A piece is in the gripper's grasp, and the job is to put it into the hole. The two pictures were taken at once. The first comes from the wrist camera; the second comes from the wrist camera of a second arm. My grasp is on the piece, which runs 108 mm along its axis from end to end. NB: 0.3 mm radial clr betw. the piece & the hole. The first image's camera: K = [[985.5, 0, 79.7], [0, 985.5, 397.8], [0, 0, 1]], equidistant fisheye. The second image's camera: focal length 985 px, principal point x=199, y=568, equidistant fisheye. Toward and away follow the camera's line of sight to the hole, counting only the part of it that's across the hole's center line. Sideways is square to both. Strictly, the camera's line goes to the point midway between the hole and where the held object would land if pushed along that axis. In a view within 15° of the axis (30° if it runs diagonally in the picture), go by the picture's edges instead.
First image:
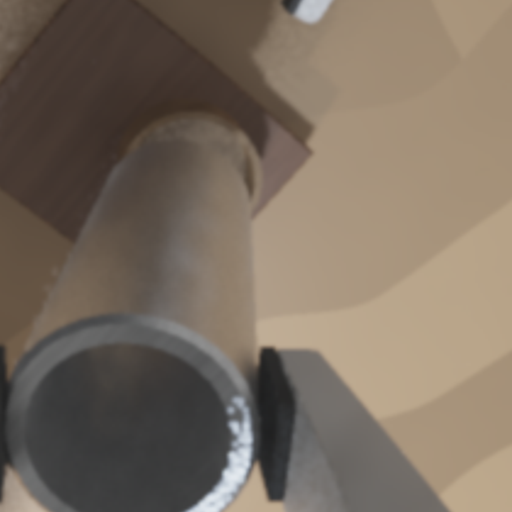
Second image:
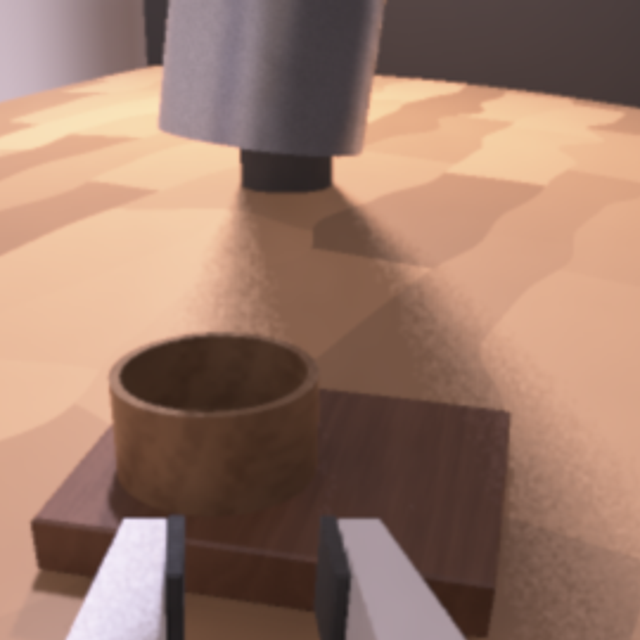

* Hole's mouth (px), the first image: x=191, y=182
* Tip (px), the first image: x=175, y=213
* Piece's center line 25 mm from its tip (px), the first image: x=168, y=246
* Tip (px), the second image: x=260, y=136
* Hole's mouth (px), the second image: x=213, y=370
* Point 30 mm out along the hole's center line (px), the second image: x=207, y=219
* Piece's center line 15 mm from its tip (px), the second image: x=270, y=53
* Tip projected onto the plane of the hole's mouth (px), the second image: x=264, y=371
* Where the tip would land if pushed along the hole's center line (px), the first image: x=160, y=165

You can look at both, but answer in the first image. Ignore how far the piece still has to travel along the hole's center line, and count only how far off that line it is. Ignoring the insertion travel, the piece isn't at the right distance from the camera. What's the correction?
Move it farther from the camera.

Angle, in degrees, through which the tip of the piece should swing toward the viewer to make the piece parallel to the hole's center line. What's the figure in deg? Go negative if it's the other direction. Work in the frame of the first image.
4

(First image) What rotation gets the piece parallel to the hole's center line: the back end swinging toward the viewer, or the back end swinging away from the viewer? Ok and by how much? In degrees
4° away

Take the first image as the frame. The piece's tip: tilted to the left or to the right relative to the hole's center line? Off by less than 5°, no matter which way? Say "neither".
Right

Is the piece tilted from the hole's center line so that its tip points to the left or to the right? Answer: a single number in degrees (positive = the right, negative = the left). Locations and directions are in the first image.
8

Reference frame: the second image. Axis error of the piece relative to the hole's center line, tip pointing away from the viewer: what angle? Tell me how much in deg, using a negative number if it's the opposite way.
-3
